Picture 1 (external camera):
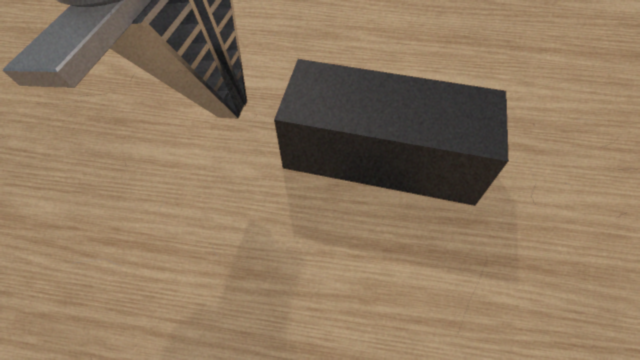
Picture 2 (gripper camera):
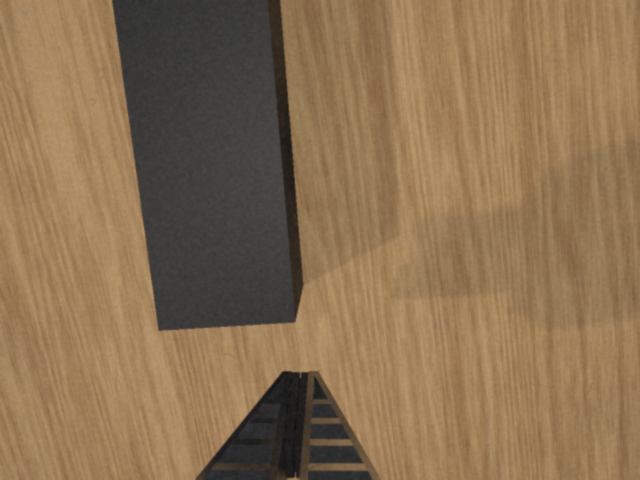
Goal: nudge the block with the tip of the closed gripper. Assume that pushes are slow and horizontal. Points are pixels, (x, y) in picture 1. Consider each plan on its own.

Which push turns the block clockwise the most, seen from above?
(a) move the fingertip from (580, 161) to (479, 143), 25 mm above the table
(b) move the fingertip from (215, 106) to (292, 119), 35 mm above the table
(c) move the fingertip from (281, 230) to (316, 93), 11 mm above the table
(c)
